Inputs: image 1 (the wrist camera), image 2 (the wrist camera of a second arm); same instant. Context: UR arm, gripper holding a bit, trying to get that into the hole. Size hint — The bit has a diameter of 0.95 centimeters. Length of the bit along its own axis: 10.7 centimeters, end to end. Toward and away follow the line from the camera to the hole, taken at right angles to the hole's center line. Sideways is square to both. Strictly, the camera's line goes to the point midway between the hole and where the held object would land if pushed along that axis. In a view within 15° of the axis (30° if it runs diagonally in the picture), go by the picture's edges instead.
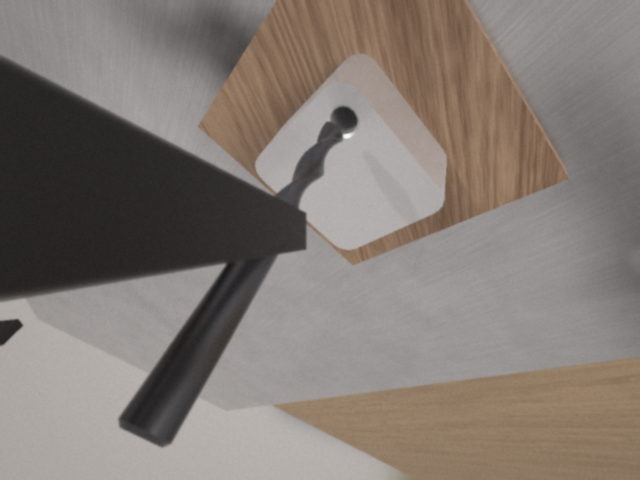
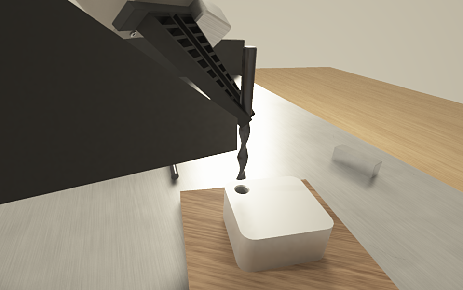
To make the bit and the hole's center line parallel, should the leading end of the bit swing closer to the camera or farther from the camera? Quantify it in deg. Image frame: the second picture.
closer, 1°

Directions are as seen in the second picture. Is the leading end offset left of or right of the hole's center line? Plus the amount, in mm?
left, 1.6 mm

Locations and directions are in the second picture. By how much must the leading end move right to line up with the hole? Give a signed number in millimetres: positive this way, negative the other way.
1.6

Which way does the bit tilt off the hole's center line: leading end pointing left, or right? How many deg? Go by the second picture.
right, 1°

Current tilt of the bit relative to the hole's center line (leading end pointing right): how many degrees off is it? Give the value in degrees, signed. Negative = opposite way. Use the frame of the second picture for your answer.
1

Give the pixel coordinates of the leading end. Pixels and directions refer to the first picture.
(334, 131)

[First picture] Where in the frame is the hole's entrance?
(343, 122)

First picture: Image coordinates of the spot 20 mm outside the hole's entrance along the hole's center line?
(329, 146)

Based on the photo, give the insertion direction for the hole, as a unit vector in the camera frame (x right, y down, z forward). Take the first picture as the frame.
[0.30, -0.71, 0.64]

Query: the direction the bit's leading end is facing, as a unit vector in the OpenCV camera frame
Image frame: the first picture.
[0.33, -0.70, 0.64]

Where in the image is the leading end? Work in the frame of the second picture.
(241, 178)

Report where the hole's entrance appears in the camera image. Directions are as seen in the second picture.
(241, 189)

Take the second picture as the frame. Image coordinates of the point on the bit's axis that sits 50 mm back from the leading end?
(244, 125)

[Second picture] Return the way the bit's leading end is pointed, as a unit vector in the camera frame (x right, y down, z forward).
[-0.04, 0.88, 0.47]

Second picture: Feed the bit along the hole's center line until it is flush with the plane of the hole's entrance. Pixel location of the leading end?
(240, 189)

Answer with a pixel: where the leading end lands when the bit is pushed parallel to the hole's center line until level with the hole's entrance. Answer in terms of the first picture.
(341, 118)
